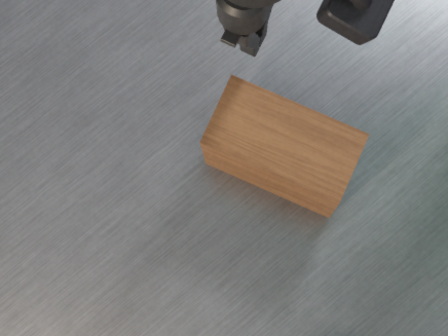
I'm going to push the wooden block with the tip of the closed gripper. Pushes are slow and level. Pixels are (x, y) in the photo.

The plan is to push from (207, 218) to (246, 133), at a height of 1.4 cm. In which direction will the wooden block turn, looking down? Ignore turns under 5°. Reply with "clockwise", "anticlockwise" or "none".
clockwise
